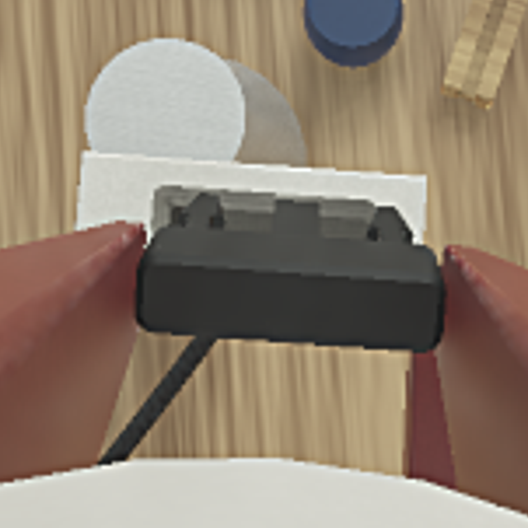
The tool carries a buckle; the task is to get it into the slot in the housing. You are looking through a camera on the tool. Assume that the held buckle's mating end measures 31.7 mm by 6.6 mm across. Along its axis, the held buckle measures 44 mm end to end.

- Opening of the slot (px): x=264, y=219
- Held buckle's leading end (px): x=296, y=222
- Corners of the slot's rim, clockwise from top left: x=154, y=184, x=378, y=200, x=375, y=255, x=149, y=238
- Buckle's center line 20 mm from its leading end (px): x=293, y=256
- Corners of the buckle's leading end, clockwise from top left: x=197, y=192, x=398, y=207, x=394, y=252, x=194, y=238
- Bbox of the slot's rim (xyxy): [149, 184, 378, 255]
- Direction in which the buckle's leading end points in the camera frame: [0.01, -0.18, 0.98]
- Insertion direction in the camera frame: [0.00, 0.13, 0.99]
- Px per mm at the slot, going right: 6.8
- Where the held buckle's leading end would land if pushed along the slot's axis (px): x=296, y=227
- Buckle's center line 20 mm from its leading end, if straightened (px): x=295, y=207

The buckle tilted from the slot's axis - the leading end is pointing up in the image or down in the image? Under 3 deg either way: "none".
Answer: Up

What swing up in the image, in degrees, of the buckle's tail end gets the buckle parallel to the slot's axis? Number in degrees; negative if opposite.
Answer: 18

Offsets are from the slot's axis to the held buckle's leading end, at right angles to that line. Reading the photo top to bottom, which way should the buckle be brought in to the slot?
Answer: Toward the top

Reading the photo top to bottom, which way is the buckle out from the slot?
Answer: Toward the bottom

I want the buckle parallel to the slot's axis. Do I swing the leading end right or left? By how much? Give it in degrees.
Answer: Left, 1 deg

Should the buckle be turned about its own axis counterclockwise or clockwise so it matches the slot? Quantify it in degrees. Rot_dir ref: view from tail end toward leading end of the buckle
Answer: 0 deg

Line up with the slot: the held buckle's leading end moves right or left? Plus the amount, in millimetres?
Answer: Left, 4.7 mm

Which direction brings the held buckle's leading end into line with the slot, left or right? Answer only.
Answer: Left
